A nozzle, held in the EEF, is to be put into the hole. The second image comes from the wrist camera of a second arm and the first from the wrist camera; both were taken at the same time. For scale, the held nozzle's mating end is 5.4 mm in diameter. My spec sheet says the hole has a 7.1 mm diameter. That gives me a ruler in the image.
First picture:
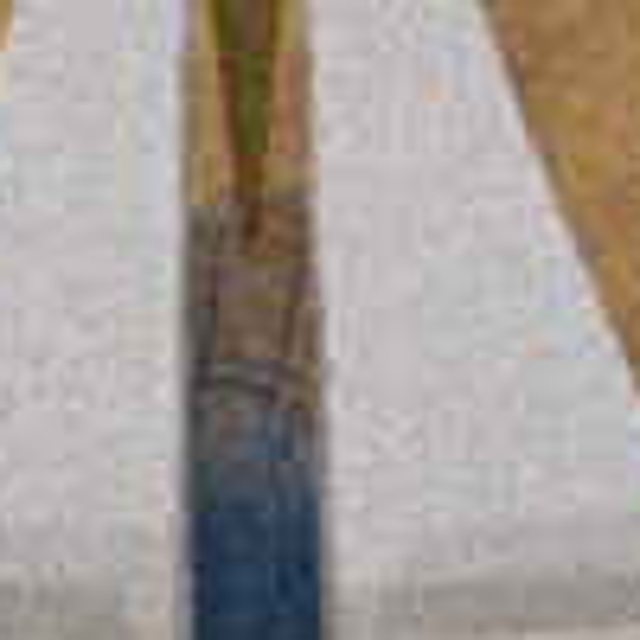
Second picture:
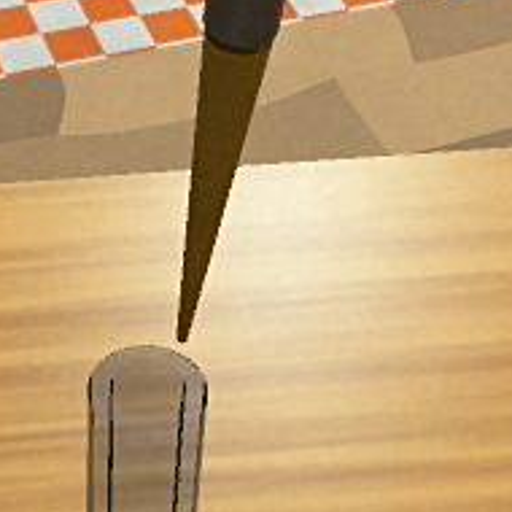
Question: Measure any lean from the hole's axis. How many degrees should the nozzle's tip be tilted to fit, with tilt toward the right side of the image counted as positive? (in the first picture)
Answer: -5°
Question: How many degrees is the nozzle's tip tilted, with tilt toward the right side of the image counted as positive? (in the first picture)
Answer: 5°
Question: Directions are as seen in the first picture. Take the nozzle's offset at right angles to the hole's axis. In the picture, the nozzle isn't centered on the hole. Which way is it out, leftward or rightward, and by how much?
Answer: Leftward, 0.9 mm
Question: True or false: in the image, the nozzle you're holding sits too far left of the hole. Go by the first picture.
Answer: True
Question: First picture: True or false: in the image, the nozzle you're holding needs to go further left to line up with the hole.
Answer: False
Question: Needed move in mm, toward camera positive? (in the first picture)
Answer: -3.8 mm
